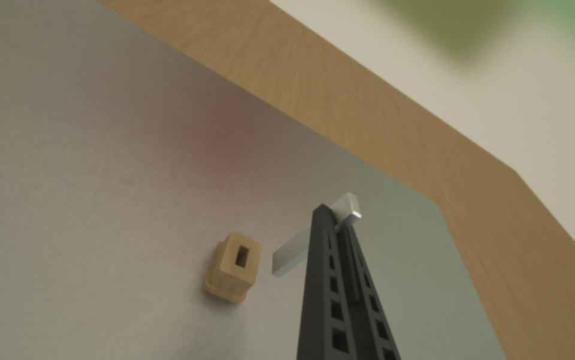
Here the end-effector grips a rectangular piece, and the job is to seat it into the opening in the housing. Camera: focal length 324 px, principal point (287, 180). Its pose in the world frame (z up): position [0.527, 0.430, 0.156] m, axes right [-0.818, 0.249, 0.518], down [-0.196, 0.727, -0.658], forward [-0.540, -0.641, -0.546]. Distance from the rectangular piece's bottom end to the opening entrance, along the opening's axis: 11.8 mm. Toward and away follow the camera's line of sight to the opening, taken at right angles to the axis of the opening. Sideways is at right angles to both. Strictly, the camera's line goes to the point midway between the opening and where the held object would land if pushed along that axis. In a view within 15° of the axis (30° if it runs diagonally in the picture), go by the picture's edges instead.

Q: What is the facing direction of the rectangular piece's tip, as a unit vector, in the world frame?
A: [0.12, -0.04, -0.99]
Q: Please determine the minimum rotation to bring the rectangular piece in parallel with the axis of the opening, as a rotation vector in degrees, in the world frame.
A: [2, 7, 0]
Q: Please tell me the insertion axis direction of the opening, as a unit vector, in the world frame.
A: [0.00, 0.00, -1.00]
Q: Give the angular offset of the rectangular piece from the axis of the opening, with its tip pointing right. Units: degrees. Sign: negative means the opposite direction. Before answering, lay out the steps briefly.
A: Tip at (275, 266)
50 mm back along its center line: (346, 210)
If it were straight, that would be at (335, 203)
The difference has a component of 13.1 px right
At about 2.44 px/mm, that's 13.1 / 2.44 = 5.4 mm
Its tail end leans asin(5.4 / 50) = 6° that way, so its tip points left
Final answer: -6
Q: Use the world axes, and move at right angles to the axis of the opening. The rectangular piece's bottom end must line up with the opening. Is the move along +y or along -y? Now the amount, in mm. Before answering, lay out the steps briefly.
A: Move right ≈ -15.8 mm, along [-0.68, 0.73, 0.00]
Move farther from the camera ≈ 0.8 mm, along [-0.73, -0.68, 0.00]
y: -15.8 × 0.73 + 0.8 × -0.68 = -12.1 mm
Final answer: 12.1 mm -y
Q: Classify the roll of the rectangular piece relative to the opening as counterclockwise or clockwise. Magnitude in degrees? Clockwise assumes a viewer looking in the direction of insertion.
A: 6° counterclockwise
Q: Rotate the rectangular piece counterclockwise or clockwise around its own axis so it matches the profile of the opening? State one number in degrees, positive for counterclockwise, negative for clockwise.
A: -6
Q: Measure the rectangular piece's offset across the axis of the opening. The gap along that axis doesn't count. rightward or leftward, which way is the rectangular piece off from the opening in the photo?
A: rightward
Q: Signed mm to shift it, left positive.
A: 15.8 mm
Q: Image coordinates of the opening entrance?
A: (242, 255)
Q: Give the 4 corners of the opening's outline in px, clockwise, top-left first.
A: (240, 244), (249, 248), (244, 267), (235, 263)
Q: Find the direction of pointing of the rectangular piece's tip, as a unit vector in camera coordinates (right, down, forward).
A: [-0.62, 0.60, 0.50]
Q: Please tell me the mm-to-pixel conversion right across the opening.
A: 1.9
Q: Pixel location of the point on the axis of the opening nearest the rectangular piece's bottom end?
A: (253, 243)
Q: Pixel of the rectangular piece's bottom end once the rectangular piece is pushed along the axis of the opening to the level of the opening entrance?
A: (264, 277)
